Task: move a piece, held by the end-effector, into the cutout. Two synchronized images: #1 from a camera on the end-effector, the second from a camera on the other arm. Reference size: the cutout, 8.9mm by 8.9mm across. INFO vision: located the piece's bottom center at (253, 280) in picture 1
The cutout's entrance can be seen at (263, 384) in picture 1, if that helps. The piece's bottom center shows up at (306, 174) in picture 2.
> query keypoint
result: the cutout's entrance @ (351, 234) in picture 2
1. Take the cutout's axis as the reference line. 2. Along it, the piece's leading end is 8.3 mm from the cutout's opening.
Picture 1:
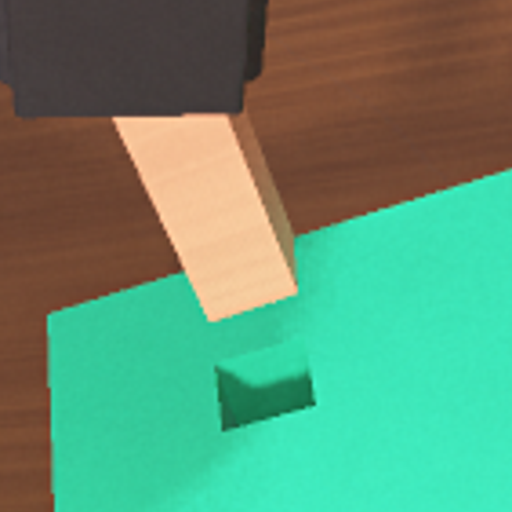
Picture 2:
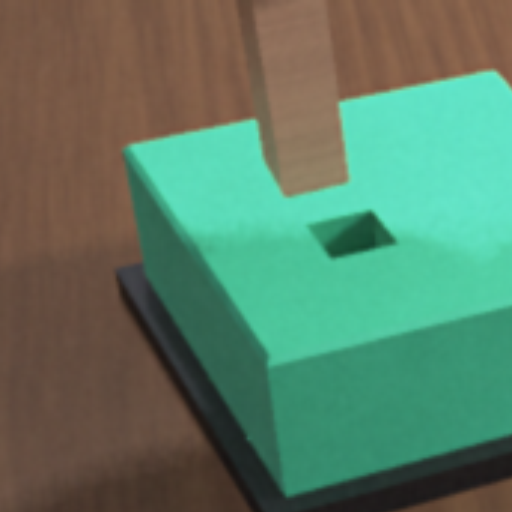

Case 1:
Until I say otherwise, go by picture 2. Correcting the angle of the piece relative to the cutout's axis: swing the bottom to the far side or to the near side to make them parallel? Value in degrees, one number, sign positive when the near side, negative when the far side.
5
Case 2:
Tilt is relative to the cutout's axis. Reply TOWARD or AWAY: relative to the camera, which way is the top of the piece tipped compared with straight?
TOWARD
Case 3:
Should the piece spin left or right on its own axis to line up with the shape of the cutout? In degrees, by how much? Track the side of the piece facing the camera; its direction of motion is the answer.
3° right
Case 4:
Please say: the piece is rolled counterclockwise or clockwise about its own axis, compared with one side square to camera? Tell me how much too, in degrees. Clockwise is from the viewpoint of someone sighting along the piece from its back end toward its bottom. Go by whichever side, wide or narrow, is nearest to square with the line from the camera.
13° counterclockwise
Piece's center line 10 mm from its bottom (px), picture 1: (214, 190)
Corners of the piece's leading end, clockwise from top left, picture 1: (214, 267), (290, 241), (294, 294), (216, 321)
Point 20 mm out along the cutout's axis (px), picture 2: (335, 80)
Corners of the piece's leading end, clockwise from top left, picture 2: (268, 164), (326, 151), (345, 184), (287, 198)
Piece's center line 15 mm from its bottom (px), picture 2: (289, 61)
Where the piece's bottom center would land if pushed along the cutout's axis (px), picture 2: (314, 235)
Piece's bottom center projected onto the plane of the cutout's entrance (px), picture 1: (274, 346)
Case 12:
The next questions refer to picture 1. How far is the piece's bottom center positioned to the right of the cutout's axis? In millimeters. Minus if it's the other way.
2
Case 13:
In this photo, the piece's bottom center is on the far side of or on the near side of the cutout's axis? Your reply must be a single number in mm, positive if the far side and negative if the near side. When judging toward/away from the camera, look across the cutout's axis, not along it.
4
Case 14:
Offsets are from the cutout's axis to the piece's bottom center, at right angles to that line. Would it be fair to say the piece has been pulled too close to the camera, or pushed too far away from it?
pushed
